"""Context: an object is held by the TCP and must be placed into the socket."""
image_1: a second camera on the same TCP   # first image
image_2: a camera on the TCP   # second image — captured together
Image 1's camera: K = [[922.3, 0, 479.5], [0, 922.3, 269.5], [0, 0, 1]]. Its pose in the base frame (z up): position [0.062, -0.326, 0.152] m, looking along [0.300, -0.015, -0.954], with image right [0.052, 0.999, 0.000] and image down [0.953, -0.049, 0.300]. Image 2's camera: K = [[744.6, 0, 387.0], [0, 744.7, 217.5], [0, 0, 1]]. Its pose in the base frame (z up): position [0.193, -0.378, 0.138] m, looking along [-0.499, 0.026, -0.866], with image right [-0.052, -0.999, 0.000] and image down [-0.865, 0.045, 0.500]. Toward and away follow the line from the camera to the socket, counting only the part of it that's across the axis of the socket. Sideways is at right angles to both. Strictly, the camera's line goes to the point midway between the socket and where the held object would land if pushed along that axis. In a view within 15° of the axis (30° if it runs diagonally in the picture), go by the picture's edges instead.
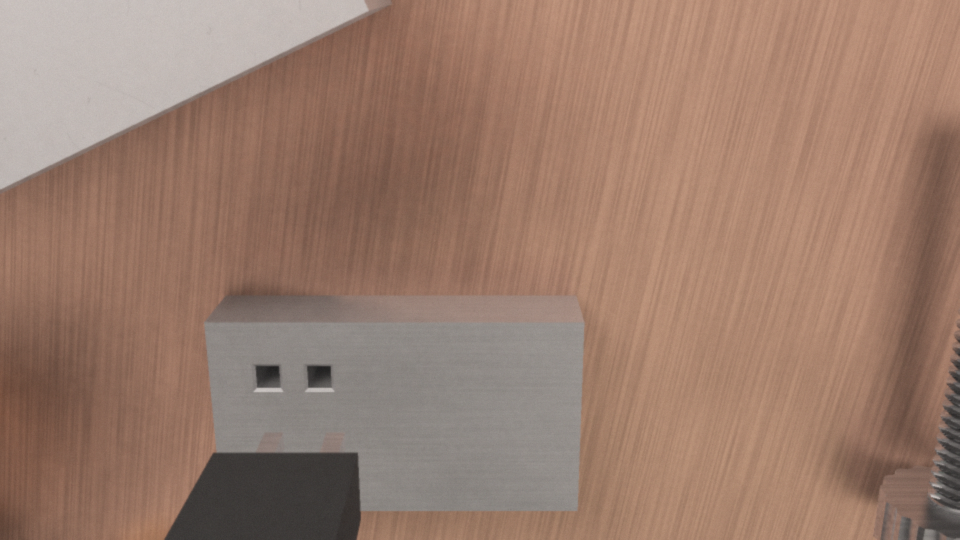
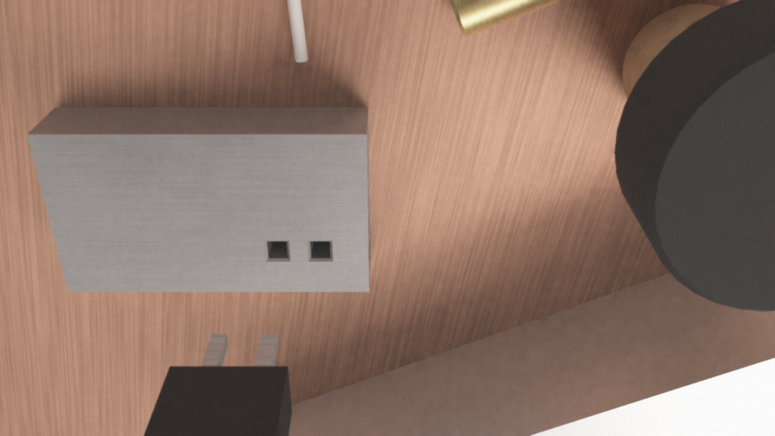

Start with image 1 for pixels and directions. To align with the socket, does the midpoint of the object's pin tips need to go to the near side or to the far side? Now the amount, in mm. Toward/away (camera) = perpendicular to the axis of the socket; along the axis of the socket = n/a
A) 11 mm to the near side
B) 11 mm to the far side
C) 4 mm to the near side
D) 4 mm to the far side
D
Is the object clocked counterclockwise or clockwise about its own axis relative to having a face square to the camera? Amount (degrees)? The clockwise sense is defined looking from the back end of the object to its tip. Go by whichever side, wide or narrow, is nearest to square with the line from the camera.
22° counterclockwise
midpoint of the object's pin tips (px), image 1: (305, 440)
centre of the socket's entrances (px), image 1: (293, 378)
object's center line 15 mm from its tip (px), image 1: (281, 502)
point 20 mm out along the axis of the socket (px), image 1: (264, 439)
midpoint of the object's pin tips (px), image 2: (245, 339)
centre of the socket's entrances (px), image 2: (298, 251)
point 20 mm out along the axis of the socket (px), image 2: (286, 317)
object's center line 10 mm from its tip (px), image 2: (233, 382)
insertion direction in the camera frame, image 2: [0.00, -0.50, 0.87]
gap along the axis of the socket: 24 mm
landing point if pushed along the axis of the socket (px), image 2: (265, 258)
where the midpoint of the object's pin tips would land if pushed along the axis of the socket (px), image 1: (332, 368)
